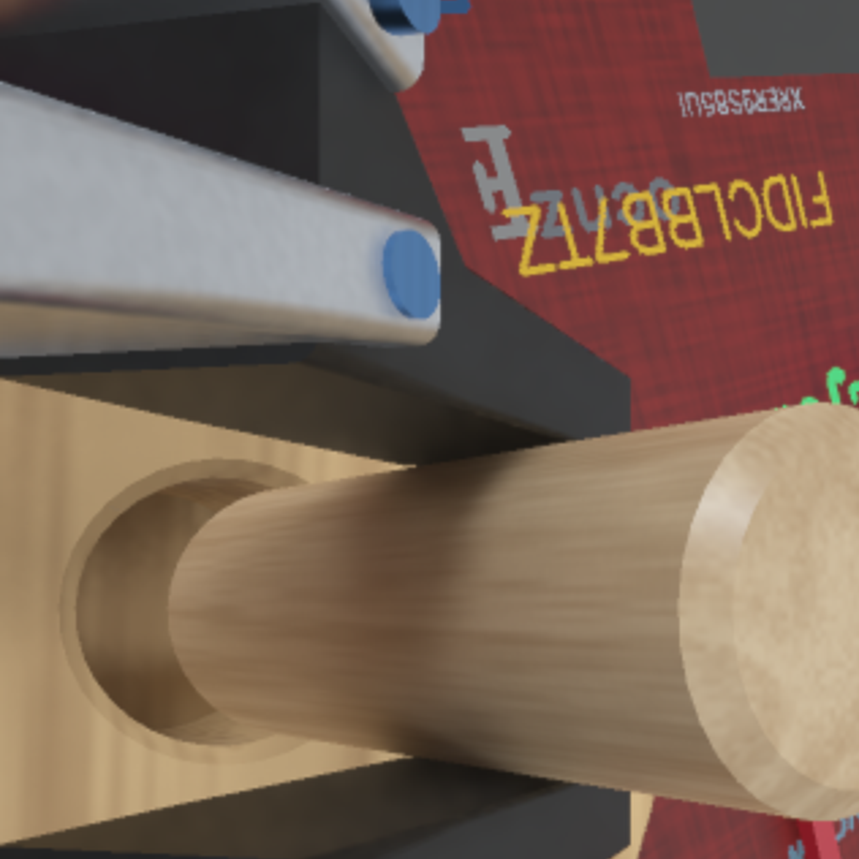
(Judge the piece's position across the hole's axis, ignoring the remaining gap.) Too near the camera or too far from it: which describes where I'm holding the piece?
Too near the camera.
